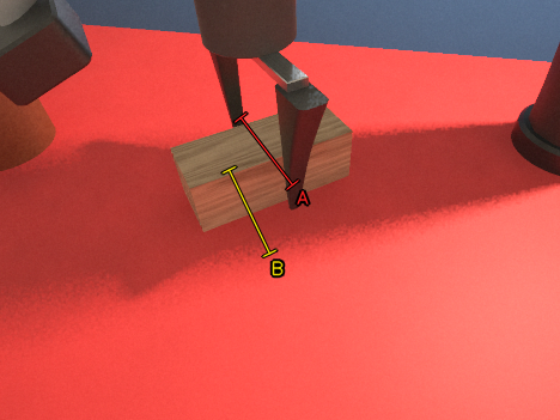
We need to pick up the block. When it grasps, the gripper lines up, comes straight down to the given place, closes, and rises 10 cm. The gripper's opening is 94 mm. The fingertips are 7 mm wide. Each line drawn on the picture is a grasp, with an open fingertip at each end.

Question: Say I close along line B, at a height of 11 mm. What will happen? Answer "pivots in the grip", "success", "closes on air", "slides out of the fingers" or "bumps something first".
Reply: bumps something first
